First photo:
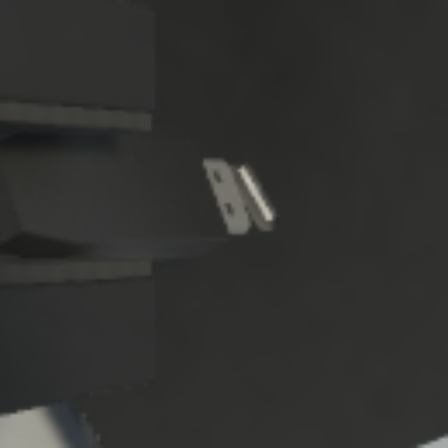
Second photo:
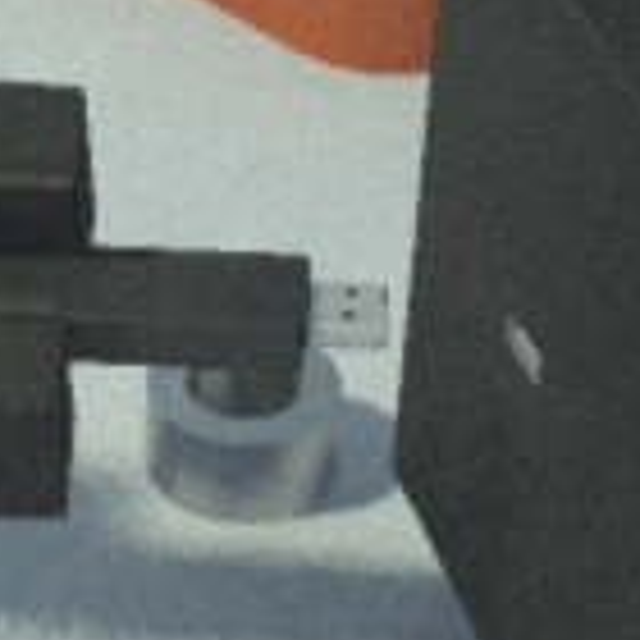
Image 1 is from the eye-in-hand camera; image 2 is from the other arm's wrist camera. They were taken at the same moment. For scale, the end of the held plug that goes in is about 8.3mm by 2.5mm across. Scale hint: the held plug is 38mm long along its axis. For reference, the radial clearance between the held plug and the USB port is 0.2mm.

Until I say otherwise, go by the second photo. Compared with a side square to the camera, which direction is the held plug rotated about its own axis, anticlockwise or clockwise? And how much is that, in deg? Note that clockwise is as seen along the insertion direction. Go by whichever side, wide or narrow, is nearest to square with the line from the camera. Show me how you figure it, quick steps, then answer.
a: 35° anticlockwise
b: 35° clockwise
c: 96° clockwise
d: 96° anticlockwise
Across its leading end, its midline runs from (385, 328) to (387, 305)
Square to the camera, that would run from (385, 331) to (387, 302)
So it's rolled about 35° clockwise
Answer: b
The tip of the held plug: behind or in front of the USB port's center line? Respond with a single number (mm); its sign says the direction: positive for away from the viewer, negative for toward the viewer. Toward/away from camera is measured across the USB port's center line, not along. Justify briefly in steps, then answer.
The second photo: leading end at (386, 317), USB port at (522, 349)
The first photo: leading end at (231, 197), USB port at (253, 196)
Let g be the gap along the axis, d the offset away from the second photo's camera, and s the offset downward in the second photo
s ≈ -4.5 mm
In the second photo it looks 11.4 mm out along the axis: 0.94 g + 0.34 d = 11.4
In the first photo it looks -1.4 mm across the axis (down is positive): -0.89 d + 0.46 s = -1.4
Solving: g = 12.4 mm, d = -0.8 mm
Answer: -0.8
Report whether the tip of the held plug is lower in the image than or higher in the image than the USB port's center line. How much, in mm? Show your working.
Leading end at (386, 317), USB port at (522, 349)
Gap along the axis ≈ 12.4 mm
Pushed straight in, it lands at (519, 298)
Its miss has a component of 50.8 px toward the top of the picture
Scale that way ≈ 11.3 px/mm
Offset = 50.8 / 11.3 = 4.5 mm
Answer: Higher, 4.5 mm
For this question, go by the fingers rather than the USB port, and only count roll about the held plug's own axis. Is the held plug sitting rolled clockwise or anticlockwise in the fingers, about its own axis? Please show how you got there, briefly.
Across its leading end, its midline runs from (385, 328) to (387, 305)
Square in the fingers, that would run from (386, 324) to (387, 309)
So it's rolled about 24° anticlockwise
Answer: Anticlockwise
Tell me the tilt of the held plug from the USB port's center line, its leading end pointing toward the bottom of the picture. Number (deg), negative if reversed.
11
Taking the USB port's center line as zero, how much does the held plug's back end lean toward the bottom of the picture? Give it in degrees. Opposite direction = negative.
-11
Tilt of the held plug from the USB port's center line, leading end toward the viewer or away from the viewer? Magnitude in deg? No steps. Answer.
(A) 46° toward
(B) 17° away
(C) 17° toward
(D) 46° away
C
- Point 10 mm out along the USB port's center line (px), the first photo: (219, 223)
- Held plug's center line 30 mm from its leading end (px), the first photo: (51, 196)
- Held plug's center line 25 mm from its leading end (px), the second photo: (104, 304)
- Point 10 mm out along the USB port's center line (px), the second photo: (416, 364)
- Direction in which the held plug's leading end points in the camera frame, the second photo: [0.99, 0.06, -0.08]
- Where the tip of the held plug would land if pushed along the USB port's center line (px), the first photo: (272, 165)
